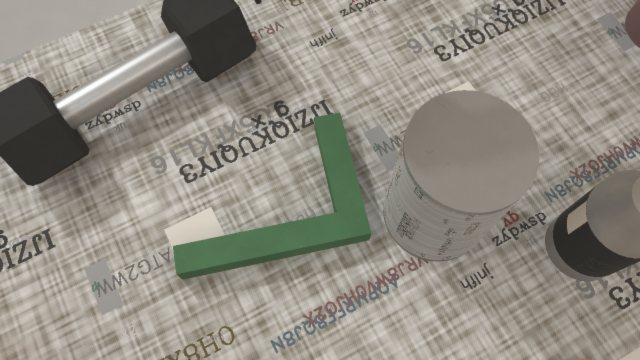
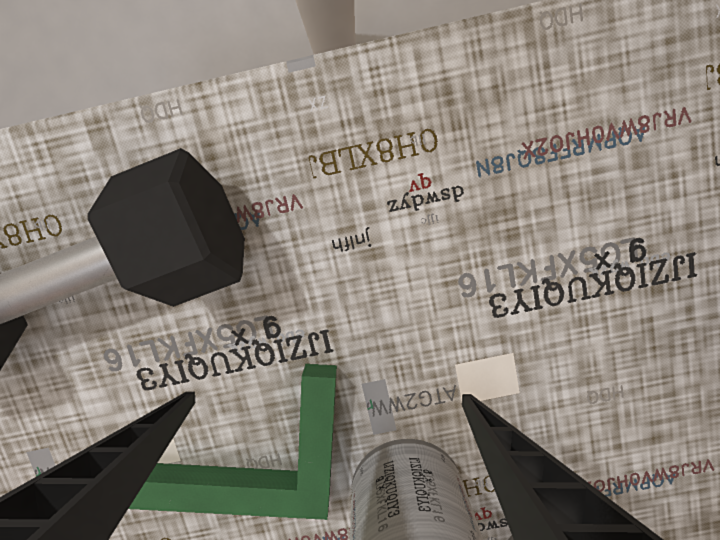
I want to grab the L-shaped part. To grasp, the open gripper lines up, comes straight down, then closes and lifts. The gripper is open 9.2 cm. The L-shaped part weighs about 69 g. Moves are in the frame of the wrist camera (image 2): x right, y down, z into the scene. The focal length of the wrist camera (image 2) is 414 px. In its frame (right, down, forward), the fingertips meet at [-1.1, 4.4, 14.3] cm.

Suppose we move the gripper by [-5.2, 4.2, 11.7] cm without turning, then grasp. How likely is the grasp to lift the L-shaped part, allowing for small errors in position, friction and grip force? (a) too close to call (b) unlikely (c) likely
a
